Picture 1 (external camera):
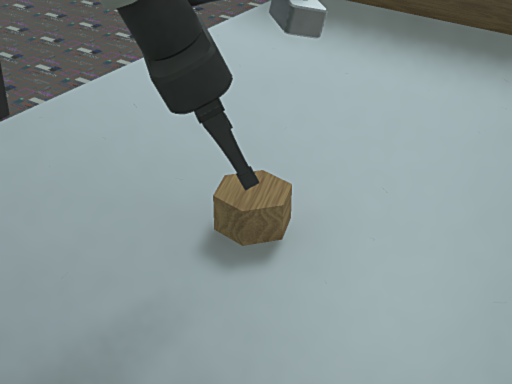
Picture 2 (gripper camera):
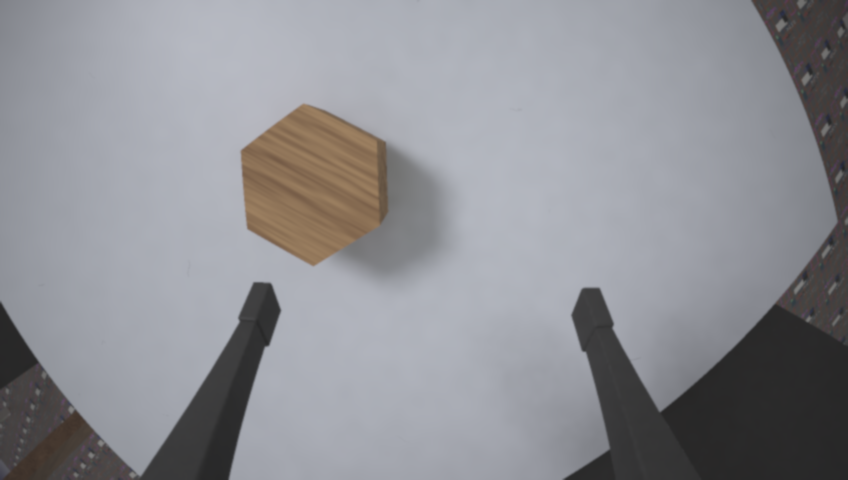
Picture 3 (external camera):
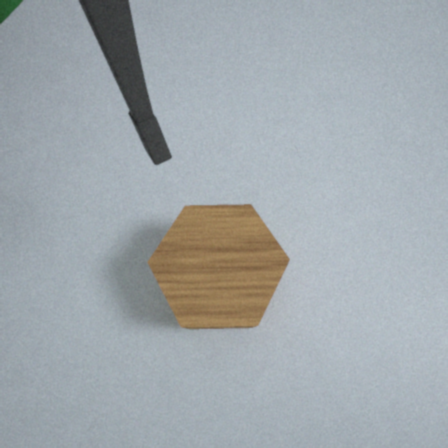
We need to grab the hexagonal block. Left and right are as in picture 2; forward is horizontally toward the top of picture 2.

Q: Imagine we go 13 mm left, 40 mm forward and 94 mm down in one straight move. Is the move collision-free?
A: No.
